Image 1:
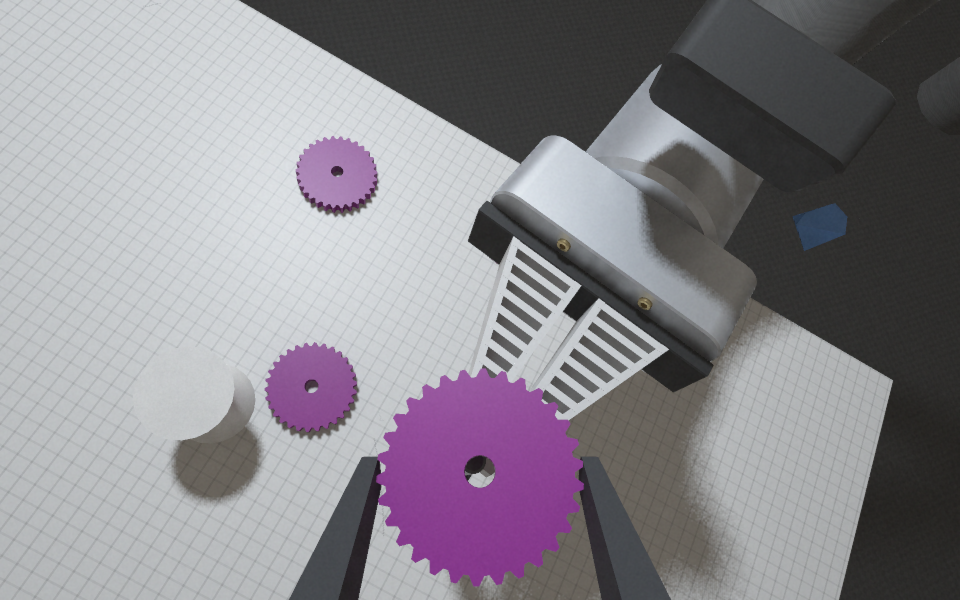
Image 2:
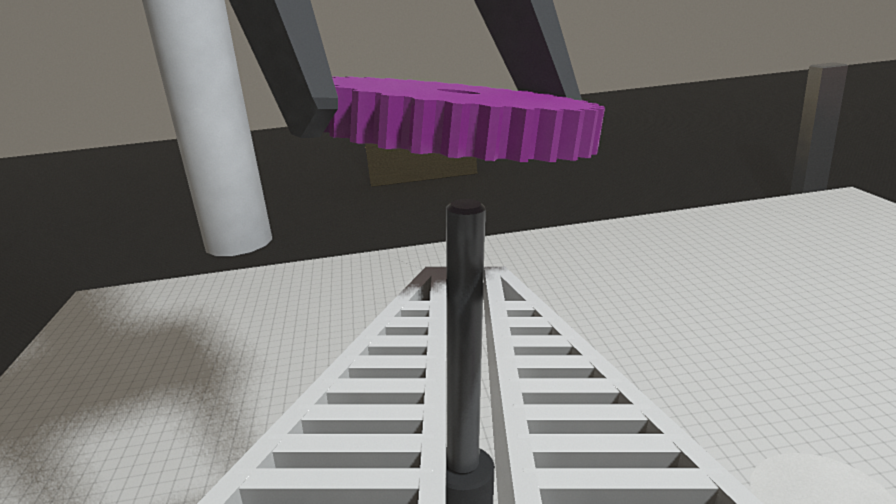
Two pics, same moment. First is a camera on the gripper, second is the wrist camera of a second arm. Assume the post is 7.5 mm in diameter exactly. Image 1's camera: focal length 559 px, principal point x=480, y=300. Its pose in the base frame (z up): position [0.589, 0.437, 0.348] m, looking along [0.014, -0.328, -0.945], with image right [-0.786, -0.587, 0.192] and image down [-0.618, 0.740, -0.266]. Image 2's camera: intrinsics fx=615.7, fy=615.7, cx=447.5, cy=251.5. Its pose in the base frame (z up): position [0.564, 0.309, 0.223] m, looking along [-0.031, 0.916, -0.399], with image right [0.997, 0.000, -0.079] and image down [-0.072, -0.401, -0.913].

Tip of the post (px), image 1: x=473, y=460
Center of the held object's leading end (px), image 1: x=479, y=471
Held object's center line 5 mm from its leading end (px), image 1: x=479, y=471
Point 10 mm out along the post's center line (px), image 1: x=477, y=458
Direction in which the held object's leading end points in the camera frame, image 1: [0.00, 0.30, 0.95]
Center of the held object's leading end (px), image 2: x=454, y=134
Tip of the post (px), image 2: x=465, y=203
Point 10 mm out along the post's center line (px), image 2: x=466, y=151
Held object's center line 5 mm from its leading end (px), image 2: x=457, y=106
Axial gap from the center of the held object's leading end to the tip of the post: 13 mm
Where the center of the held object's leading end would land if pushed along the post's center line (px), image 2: x=454, y=199
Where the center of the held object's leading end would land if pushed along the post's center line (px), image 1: x=474, y=472

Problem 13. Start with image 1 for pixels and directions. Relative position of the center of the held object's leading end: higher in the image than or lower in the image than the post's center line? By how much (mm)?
Lower, 3 mm

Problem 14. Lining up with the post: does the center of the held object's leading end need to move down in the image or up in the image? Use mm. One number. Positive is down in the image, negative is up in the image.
-3

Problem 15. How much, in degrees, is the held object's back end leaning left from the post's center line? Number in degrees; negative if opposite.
7.3

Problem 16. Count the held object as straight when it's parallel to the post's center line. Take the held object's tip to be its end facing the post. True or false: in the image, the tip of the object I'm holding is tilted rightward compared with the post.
True

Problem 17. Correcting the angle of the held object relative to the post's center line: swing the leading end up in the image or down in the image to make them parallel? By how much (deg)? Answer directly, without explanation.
Down, 1.0 deg

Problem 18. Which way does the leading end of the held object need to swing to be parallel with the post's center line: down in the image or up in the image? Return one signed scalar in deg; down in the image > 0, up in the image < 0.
1.0
